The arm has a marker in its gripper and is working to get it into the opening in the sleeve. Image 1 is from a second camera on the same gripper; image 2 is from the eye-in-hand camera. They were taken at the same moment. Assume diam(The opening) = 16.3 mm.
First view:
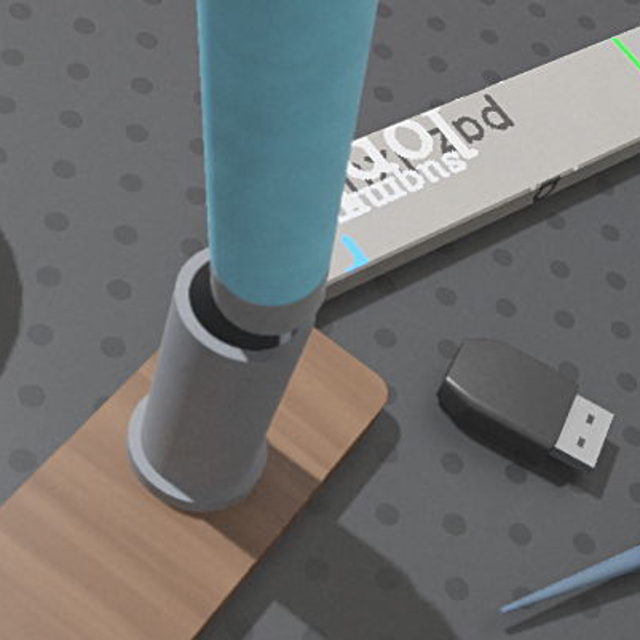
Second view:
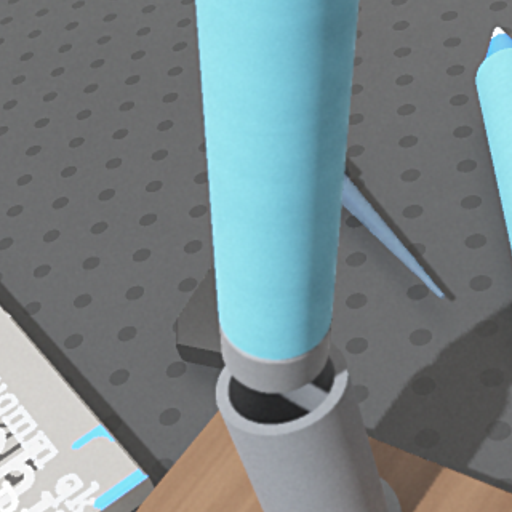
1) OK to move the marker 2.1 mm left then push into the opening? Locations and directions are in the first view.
No. Swing the marker's upper end 7 degrees right and 16 degrees away from the camera, pivoting on its lower end. Then make that move, and guide it straight in.
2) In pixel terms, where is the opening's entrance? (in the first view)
[246, 301]
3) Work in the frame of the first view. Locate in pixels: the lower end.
[268, 284]
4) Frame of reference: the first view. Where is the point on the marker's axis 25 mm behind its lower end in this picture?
[275, 183]
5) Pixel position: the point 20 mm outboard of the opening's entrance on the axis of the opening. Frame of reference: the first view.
[281, 198]
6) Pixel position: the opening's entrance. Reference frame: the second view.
[280, 381]
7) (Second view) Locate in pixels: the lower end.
[275, 350]
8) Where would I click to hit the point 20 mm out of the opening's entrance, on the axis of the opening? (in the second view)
[246, 285]
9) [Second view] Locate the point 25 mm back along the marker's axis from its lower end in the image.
[275, 246]
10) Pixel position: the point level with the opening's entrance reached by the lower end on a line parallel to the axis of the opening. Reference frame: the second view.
[282, 370]
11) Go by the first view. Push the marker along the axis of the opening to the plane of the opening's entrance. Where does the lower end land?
[260, 305]
